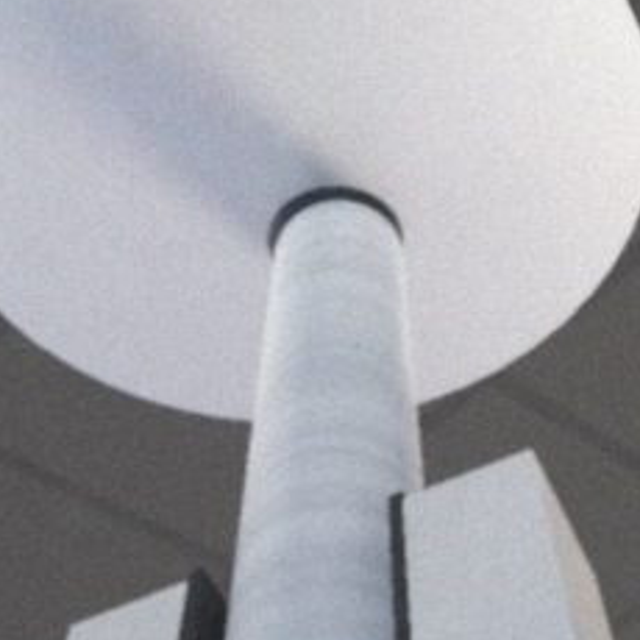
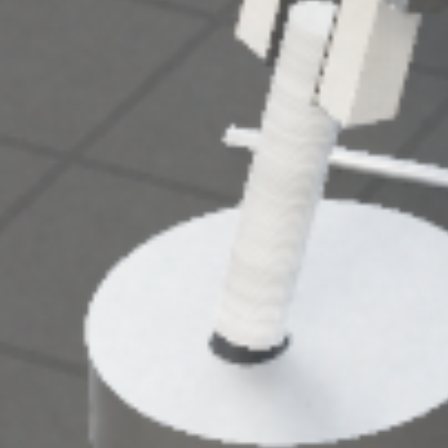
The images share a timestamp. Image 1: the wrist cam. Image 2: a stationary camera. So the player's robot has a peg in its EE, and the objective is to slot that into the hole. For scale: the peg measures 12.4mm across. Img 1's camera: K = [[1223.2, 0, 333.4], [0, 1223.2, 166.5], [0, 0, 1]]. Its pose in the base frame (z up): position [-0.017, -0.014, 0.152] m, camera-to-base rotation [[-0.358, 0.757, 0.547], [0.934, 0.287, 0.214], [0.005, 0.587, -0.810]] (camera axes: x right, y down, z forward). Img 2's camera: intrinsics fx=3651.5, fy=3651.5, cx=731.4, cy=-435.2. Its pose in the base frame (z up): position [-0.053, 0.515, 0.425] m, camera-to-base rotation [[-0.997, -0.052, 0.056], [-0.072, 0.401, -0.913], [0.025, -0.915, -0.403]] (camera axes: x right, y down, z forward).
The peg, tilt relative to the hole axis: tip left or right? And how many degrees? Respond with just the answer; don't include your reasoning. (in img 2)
Left, 14°
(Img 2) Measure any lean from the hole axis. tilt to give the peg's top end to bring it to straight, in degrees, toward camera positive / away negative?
+3°
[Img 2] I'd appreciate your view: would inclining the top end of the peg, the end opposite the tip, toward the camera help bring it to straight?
Yes
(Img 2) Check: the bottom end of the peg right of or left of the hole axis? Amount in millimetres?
0.0 mm
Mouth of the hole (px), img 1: (335, 240)
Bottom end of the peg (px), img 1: (339, 259)
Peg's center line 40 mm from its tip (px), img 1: (333, 521)
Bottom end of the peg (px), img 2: (249, 327)
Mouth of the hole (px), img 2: (249, 340)
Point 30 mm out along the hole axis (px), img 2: (244, 189)
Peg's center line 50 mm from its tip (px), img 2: (315, 65)
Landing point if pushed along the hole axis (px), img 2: (250, 341)
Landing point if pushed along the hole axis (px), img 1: (338, 240)
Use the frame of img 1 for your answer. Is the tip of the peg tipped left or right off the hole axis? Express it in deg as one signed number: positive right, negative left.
1
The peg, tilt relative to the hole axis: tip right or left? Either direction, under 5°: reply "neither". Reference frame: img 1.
neither
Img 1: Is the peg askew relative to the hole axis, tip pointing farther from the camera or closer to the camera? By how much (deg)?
Farther, 14°
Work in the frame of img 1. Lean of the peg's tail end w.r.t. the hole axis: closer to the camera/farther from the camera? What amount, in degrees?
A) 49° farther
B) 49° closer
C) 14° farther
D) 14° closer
D
